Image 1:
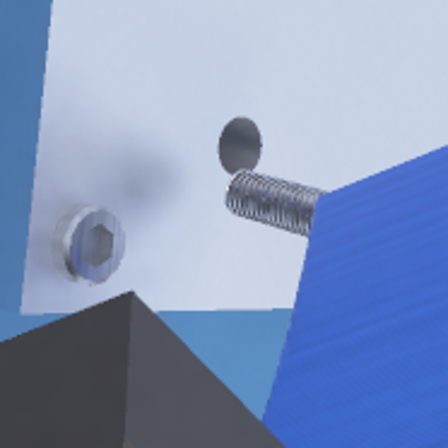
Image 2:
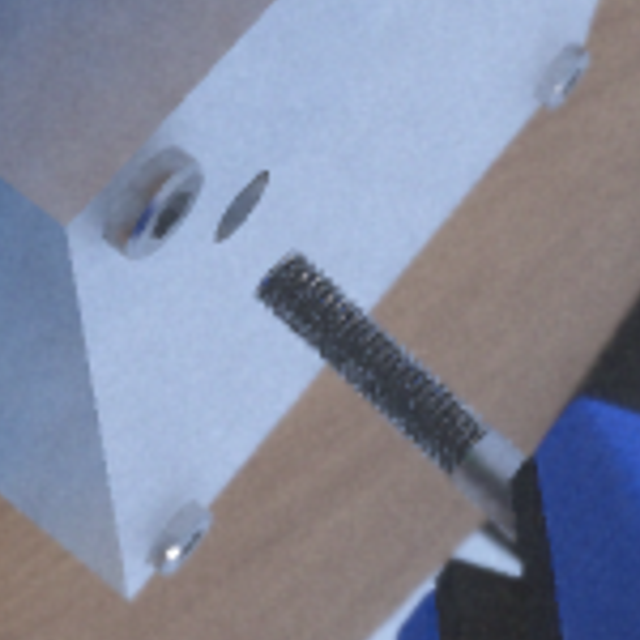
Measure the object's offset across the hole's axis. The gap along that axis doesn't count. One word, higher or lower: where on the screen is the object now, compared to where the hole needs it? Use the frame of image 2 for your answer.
lower
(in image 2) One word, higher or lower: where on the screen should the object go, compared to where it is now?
higher
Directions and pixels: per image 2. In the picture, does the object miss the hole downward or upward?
It misses downward in the picture.
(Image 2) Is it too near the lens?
Yes
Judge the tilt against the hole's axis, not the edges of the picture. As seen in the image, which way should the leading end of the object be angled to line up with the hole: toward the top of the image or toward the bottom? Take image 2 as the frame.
bottom
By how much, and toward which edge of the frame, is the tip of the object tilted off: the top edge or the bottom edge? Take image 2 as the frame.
6° toward the top edge
